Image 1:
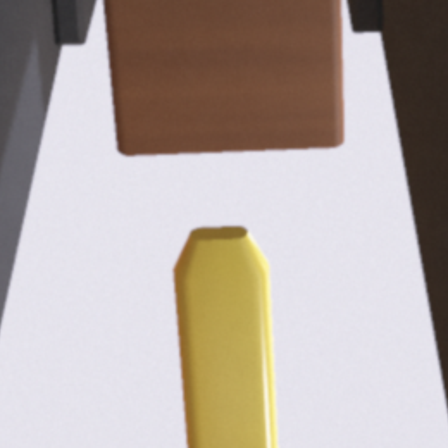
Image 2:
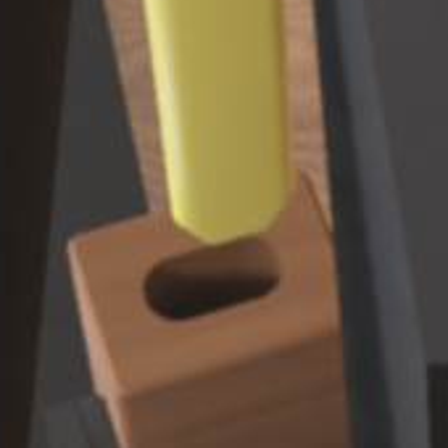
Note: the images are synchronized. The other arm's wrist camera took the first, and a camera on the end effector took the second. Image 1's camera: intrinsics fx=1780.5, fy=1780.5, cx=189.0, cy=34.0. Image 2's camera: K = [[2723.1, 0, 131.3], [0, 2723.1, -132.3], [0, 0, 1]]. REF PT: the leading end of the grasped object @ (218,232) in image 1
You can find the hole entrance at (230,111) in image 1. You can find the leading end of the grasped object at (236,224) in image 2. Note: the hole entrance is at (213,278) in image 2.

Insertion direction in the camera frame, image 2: [0.08, 0.59, 0.80]
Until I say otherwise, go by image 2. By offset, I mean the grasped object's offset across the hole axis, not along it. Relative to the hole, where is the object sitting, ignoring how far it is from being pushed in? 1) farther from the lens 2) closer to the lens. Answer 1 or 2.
2
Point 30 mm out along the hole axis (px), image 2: (190,74)
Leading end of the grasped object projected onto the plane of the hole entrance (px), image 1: (211,126)
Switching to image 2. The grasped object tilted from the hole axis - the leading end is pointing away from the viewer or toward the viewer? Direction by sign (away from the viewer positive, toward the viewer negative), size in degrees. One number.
0
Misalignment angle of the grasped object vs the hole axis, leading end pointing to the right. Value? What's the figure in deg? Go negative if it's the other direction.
0
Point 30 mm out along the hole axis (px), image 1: (245,369)
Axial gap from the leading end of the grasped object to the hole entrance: 11.7 mm
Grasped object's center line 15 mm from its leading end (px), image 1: (226,359)
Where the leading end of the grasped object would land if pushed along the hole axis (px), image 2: (243,297)
